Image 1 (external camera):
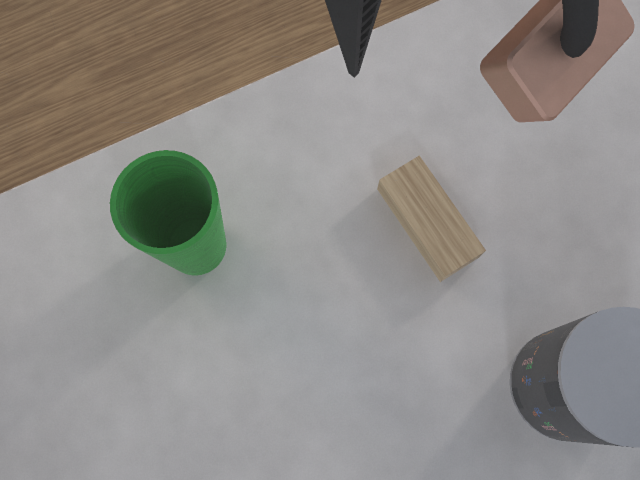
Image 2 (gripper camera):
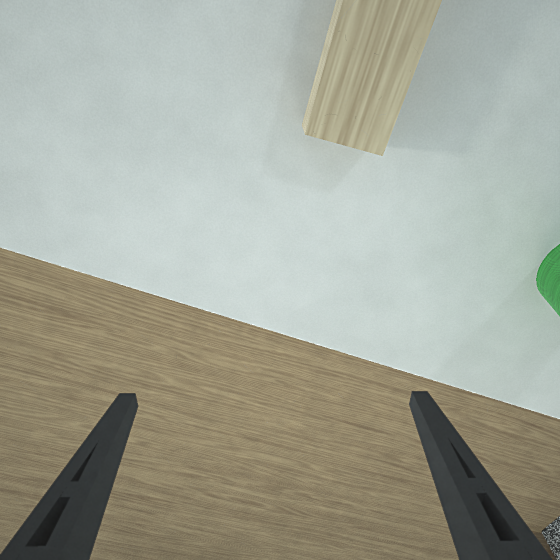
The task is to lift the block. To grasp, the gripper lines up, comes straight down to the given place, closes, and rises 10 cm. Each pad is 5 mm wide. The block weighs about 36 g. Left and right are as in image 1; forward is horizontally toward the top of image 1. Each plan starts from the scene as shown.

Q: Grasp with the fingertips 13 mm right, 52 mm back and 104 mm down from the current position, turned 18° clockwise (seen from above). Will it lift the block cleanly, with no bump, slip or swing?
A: Yes

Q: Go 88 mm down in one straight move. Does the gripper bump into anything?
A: No

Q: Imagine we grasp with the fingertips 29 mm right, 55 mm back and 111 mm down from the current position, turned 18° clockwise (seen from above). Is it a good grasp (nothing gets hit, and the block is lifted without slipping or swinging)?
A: Yes

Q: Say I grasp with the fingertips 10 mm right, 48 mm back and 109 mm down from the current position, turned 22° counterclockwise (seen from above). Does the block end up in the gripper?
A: No

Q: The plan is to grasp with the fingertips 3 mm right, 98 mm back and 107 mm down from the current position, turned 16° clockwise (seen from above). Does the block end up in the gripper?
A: No.

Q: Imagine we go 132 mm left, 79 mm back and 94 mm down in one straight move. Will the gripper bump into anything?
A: Yes
